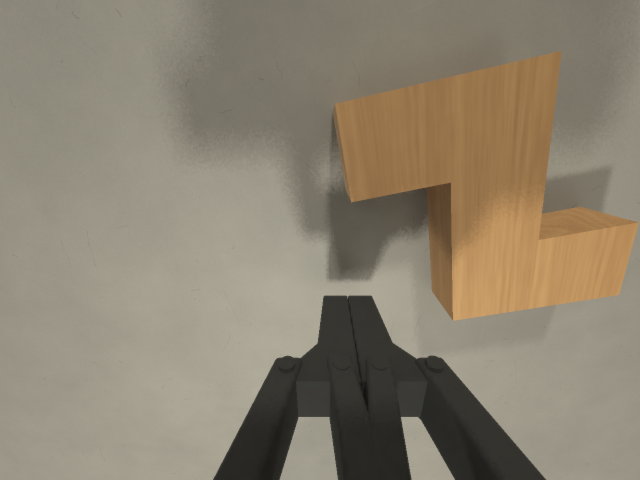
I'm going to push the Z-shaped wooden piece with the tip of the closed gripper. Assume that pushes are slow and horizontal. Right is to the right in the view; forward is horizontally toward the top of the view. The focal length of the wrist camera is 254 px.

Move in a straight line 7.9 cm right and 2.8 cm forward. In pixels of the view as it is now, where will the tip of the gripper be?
(559, 249)

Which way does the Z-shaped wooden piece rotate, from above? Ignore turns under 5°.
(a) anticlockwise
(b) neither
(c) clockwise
a

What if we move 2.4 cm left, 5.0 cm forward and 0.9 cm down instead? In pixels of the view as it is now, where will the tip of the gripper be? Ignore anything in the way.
(286, 185)

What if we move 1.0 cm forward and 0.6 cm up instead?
(349, 298)
